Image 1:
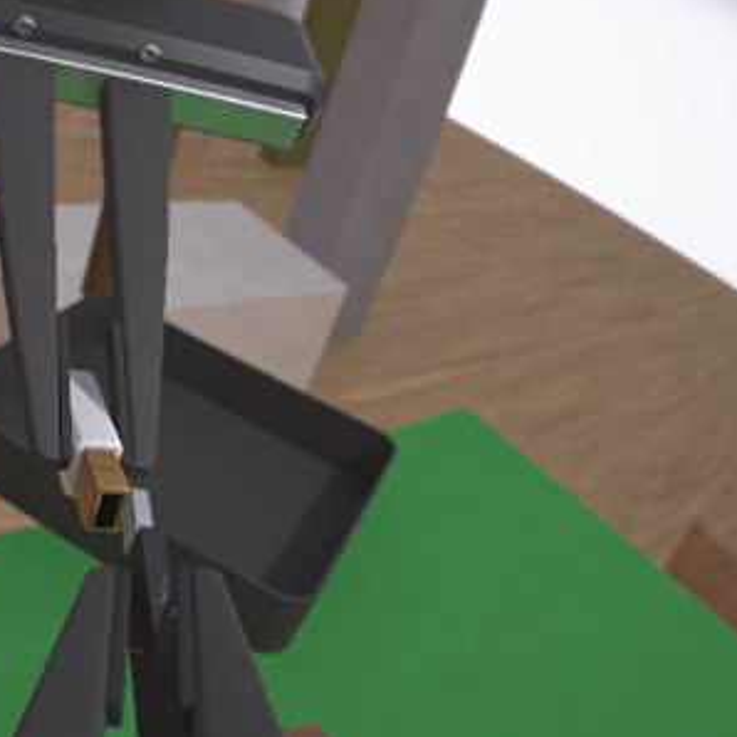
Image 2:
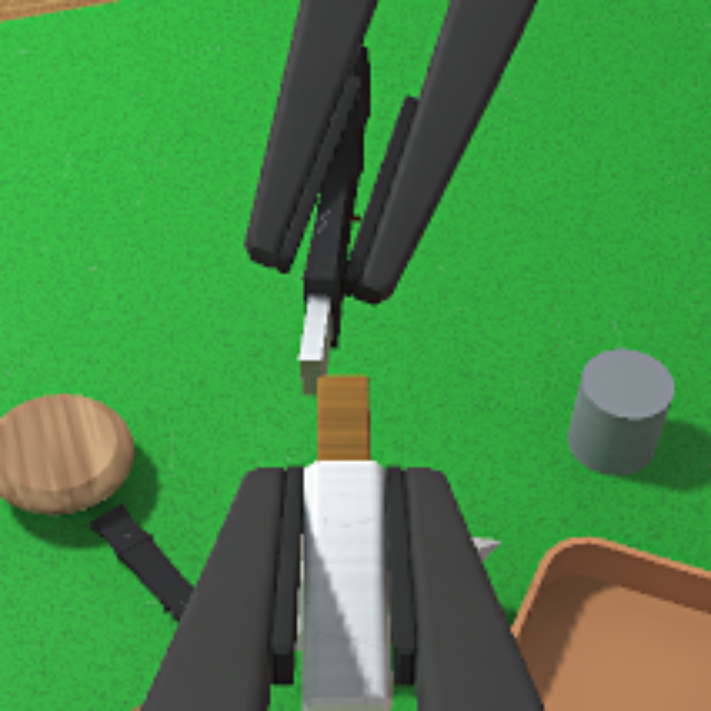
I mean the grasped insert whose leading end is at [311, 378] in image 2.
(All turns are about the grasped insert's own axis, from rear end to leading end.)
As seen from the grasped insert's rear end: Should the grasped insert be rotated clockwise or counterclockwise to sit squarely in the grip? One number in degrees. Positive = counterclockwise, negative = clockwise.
18
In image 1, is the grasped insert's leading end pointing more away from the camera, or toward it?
away
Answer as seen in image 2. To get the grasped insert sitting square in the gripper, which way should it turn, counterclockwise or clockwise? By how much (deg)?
clockwise, 18 degrees
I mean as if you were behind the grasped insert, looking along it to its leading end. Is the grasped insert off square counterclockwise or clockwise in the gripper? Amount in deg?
clockwise, 18 degrees
